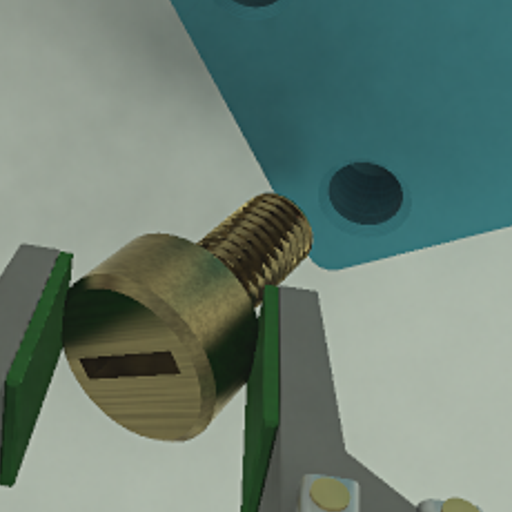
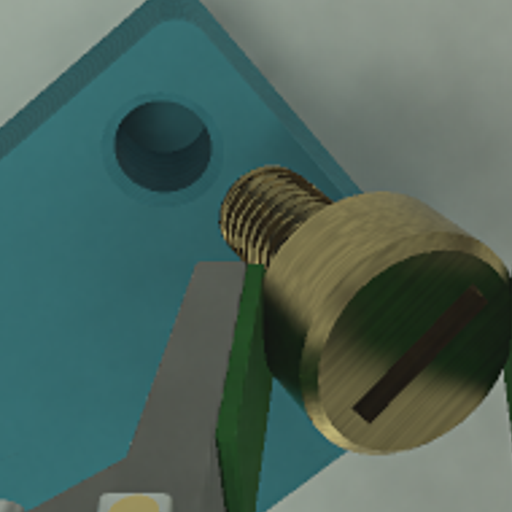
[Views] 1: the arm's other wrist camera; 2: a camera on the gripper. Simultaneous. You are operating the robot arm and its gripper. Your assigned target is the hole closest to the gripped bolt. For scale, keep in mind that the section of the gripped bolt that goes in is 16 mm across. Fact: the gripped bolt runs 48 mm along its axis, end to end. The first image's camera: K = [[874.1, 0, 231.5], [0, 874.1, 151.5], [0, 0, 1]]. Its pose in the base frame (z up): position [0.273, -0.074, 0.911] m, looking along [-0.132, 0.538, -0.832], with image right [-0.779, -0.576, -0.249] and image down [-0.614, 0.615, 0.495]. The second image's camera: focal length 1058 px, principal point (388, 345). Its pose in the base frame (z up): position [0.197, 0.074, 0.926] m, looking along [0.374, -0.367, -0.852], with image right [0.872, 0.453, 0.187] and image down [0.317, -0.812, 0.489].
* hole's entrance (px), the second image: (163, 151)
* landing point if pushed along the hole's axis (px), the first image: (299, 169)
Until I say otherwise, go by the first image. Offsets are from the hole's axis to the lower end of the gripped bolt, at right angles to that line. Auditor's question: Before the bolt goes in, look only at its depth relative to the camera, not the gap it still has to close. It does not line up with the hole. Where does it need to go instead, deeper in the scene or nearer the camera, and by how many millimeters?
Deeper in the scene, 3 mm
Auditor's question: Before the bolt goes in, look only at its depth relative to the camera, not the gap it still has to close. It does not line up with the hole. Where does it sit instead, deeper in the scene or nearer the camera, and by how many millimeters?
Nearer the camera, 3 mm
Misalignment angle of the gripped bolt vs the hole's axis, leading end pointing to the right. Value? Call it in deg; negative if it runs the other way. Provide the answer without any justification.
18
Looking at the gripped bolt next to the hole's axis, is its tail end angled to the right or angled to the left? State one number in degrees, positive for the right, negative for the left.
-18
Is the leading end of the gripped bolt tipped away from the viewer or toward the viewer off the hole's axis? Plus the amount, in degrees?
away, 1°
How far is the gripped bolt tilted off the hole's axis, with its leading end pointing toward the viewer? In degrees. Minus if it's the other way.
-1
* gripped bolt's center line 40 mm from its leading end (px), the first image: (158, 337)
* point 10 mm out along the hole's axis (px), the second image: (163, 172)
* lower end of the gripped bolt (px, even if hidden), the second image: (265, 212)
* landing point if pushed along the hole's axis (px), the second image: (254, 163)
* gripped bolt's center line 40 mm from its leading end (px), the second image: (388, 325)
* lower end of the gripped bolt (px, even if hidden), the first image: (278, 227)
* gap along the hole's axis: 22 mm
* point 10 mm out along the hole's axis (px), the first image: (358, 225)
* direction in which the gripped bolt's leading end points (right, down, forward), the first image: [0.53, -0.38, 0.76]
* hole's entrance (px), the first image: (364, 199)
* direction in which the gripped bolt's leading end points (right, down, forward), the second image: [-0.48, -0.45, 0.75]
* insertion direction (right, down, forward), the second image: [-0.19, -0.49, 0.85]
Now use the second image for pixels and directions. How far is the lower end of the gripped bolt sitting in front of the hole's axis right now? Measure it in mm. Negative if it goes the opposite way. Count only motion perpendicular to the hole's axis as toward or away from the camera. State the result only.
-4
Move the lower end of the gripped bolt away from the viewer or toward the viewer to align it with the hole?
toward
